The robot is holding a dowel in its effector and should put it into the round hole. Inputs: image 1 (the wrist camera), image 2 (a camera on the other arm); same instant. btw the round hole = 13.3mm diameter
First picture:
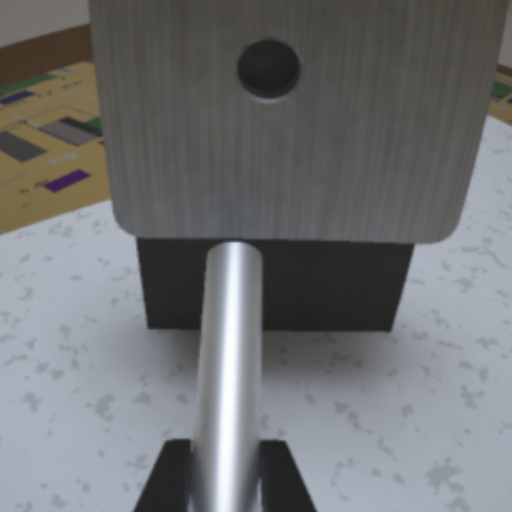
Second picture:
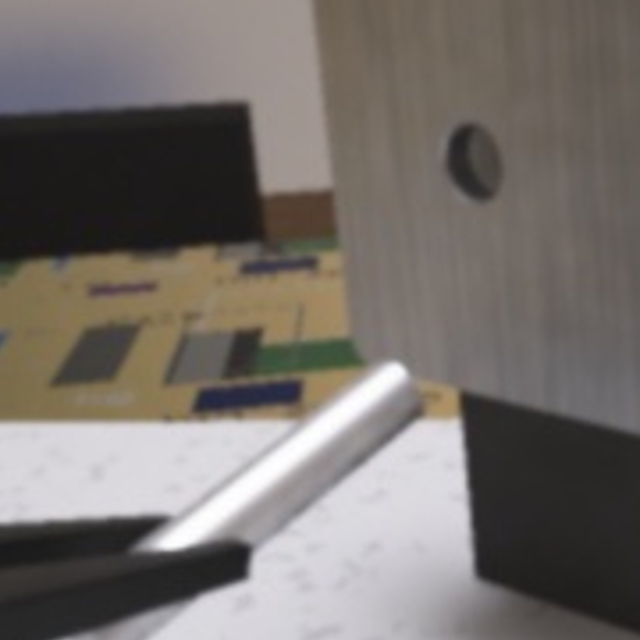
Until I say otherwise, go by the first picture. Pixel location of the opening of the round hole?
[269, 70]
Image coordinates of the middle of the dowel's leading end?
[234, 259]
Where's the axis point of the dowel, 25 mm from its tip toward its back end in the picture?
[230, 362]
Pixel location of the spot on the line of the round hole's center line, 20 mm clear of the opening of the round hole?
[275, 101]
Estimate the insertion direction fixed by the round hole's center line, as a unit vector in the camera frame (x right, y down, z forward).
[0.03, -0.67, 0.75]
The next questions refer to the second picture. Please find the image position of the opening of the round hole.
[470, 163]
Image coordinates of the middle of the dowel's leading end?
[399, 390]
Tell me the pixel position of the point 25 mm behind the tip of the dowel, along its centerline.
[291, 475]
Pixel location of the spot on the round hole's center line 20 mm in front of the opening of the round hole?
[382, 184]
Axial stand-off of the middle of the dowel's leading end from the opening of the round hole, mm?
15.0 mm
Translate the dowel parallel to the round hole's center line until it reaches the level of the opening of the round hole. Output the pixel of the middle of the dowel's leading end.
[460, 366]
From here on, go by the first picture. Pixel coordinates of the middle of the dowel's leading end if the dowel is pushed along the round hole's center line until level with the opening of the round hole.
[235, 222]
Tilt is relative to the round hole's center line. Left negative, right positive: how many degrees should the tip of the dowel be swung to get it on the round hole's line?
-2°
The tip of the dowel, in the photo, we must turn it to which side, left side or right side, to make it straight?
left
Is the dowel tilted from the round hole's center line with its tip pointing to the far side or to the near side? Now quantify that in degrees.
near side, 17°
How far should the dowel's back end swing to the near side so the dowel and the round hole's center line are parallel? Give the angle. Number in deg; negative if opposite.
17
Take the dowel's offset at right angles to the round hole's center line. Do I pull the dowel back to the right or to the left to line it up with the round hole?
right
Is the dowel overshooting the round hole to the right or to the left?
left
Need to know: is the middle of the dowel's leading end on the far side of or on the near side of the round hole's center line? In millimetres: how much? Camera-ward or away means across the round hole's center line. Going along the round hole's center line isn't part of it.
far side, 37.5 mm
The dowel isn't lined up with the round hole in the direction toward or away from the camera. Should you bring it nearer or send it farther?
Nearer
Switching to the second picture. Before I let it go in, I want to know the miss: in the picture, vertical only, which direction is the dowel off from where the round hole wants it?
Down
